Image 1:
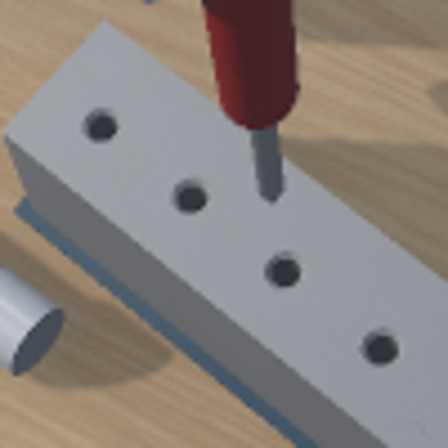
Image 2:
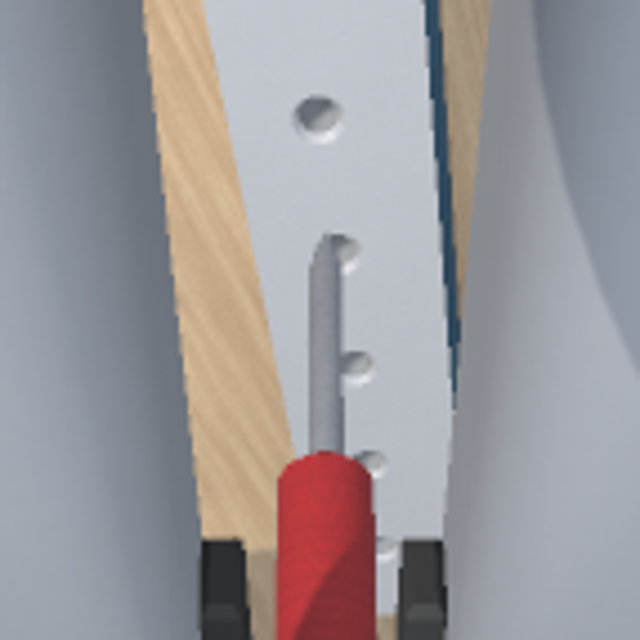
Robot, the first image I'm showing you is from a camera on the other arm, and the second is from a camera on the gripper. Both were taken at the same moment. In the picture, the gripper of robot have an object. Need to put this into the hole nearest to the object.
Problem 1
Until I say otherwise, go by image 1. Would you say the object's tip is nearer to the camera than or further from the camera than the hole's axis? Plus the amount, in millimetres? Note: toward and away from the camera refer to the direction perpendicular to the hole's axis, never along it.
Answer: 0.9 mm further
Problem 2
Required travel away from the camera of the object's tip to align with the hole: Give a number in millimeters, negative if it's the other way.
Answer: -0.9
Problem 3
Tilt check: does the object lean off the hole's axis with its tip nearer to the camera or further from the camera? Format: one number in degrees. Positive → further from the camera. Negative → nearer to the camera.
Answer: 3
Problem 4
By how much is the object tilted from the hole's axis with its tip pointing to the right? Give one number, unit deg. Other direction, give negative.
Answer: 0
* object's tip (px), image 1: [273, 202]
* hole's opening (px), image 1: [285, 270]
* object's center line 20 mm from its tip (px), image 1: [263, 127]
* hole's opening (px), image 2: [319, 120]
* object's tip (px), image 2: [326, 233]
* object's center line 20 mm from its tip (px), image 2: [326, 405]
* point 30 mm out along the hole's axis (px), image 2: [332, 344]
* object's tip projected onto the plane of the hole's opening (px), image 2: [318, 110]
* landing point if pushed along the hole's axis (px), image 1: [279, 264]
